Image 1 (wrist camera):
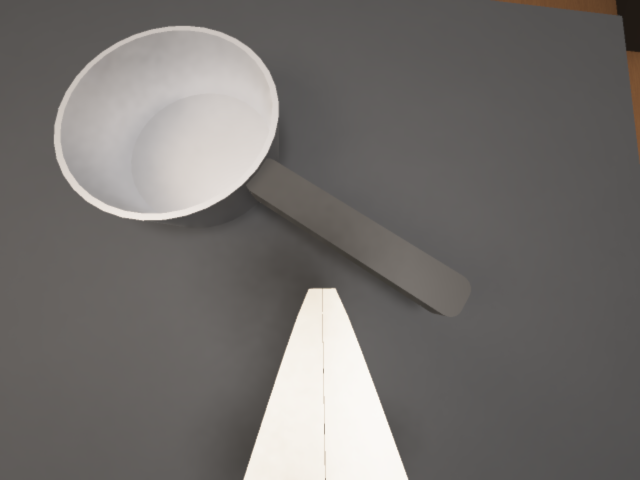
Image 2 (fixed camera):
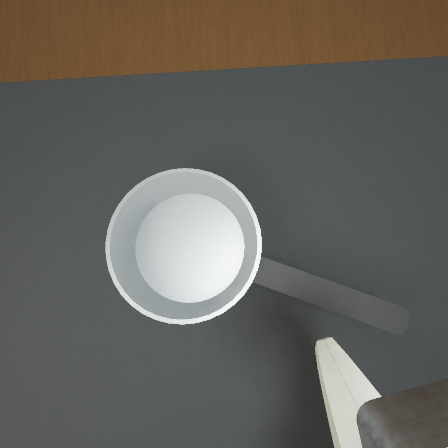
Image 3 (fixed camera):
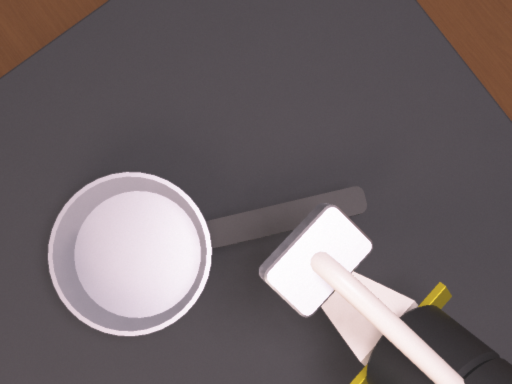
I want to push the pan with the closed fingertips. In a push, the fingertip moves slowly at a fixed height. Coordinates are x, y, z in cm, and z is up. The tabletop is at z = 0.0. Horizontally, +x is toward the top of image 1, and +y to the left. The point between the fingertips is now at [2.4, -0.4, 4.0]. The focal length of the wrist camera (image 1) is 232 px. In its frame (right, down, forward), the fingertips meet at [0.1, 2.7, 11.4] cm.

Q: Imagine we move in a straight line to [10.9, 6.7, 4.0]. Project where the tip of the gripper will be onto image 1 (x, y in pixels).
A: [198, 142]

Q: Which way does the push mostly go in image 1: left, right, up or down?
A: up

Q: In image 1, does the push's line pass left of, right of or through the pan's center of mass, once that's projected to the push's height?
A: Through it

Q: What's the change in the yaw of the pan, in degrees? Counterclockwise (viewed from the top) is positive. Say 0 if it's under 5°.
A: 0
